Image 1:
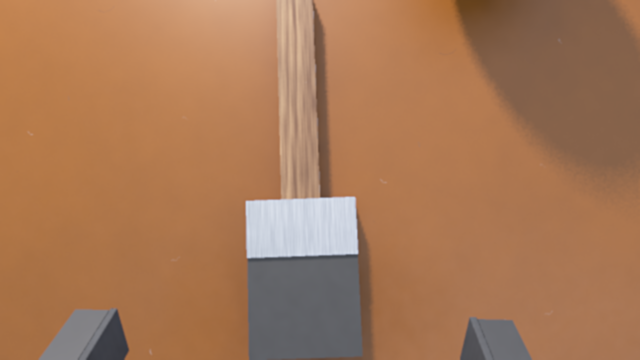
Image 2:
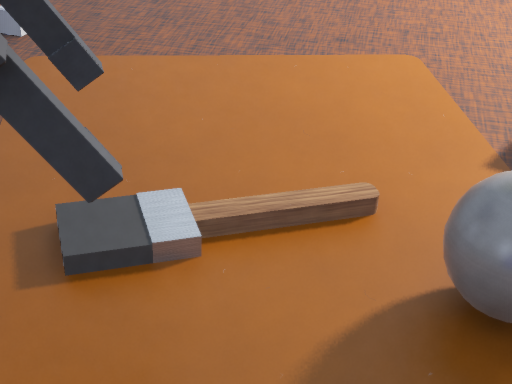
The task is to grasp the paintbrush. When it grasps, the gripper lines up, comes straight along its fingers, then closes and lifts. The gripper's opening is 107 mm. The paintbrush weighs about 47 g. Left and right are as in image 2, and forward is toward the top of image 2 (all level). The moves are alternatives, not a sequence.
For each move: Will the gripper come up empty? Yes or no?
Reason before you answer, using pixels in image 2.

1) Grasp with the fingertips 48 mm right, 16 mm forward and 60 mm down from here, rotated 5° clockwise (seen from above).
Open fingertips: (188, 165) and (206, 270)
Their height above the table: 10 mm
Way in: clear.
The fingers overlap it by 10 mm from their tips.
Width at the pads: 51 mm
Once gripped, the pads press on it about 5° from head-on.
Weight: about 47 g
Center of mass: (191, 221)
The pads can hold that.
Answer: No

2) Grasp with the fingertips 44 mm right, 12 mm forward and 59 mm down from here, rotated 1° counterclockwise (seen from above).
Open fingertips: (172, 167) and (208, 272)
Their height above the table: 12 mm
Way in: clear.
The fingers overlap it by 8 mm from their tips.
Width at the pads: 50 mm
Once gripped, the pads press on it head-on.
Weight: about 47 g
Center of mass: (191, 221)
The pads can hold that.
Answer: No

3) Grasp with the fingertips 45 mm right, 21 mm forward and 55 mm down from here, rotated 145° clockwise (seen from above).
Open fingertips: (128, 166) and (264, 238)
Their height above the table: 16 mm
Way in: clear.
The fingers overlap it by 2 mm from their tips.
They meet a corner or a slope.
That's too steep for friction to hold.
Answer: Yes
